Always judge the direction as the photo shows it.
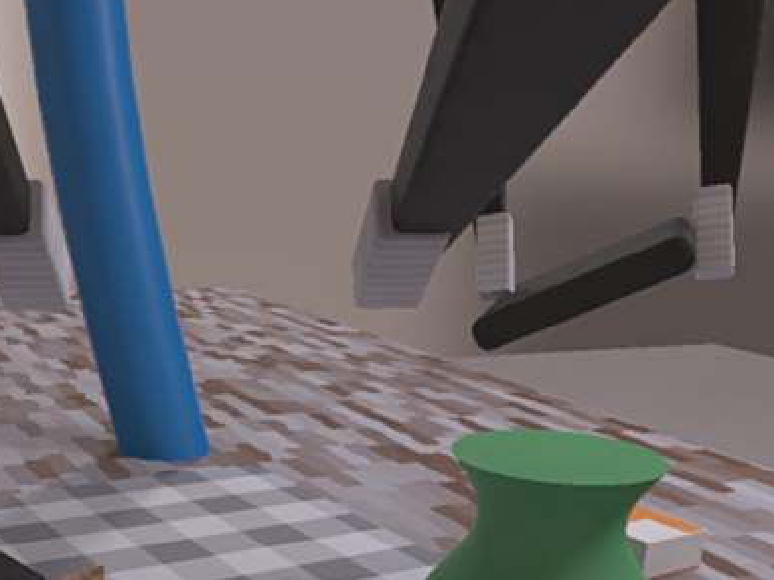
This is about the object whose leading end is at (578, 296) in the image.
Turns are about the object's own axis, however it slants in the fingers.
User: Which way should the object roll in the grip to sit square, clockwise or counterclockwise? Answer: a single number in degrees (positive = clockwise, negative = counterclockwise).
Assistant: 18

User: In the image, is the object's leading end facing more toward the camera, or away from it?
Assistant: Toward
